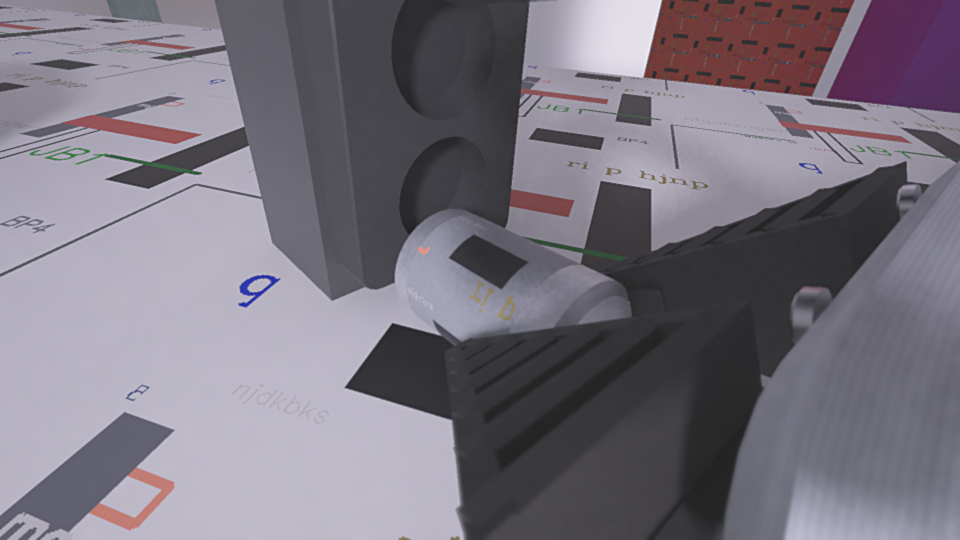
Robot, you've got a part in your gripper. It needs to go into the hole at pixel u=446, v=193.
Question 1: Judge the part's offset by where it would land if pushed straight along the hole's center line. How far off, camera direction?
3 mm too close to the camera.
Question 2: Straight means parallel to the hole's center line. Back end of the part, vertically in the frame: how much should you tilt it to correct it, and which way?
2.2°, down
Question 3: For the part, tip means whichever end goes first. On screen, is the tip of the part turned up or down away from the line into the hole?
down
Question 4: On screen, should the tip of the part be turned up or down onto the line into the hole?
up
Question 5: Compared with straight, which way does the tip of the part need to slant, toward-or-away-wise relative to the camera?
Toward the camera
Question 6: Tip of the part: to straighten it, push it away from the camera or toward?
Toward
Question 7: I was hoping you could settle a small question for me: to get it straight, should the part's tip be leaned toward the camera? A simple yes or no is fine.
Yes
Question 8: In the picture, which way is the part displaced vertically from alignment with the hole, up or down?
Down
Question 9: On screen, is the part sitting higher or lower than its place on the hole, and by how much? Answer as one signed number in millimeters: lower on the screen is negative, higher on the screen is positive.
-15 mm
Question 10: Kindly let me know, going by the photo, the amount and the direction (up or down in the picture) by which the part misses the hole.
Down, 15 mm
